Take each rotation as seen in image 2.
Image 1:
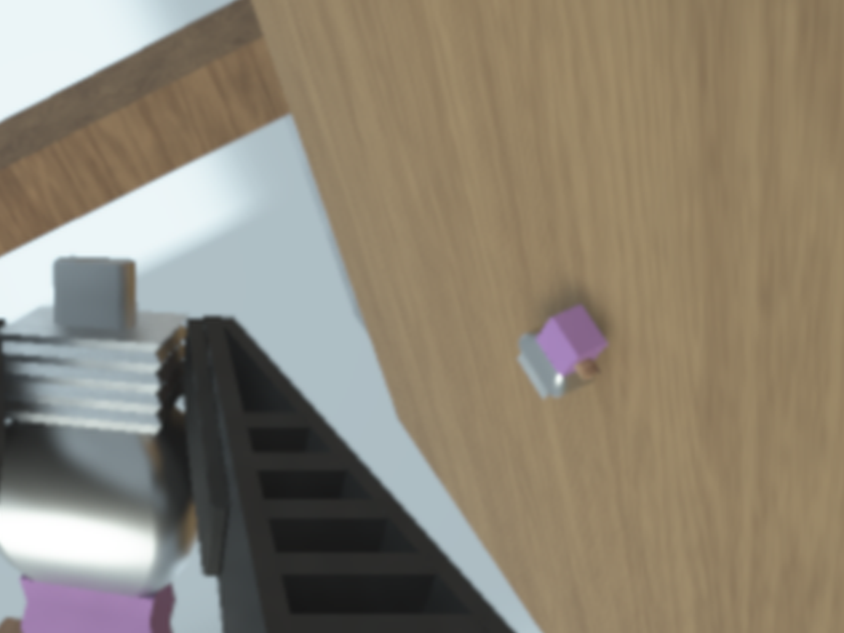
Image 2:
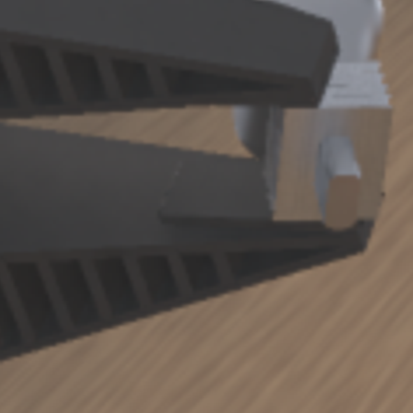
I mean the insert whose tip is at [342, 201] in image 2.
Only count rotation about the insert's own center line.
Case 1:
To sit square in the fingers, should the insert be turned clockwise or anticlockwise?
Anticlockwise

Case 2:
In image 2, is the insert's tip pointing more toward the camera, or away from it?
Toward

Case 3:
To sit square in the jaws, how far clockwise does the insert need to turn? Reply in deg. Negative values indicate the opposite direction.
-18.3
